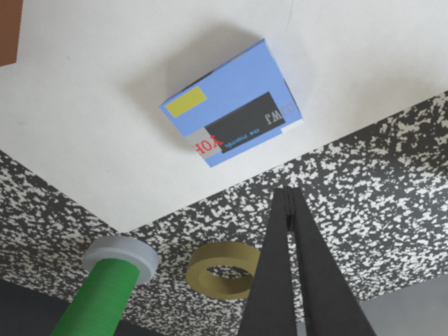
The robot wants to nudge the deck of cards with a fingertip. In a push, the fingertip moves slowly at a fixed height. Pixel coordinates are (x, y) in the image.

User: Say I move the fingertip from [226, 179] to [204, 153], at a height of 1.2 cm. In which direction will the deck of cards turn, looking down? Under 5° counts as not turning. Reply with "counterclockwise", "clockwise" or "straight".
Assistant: clockwise
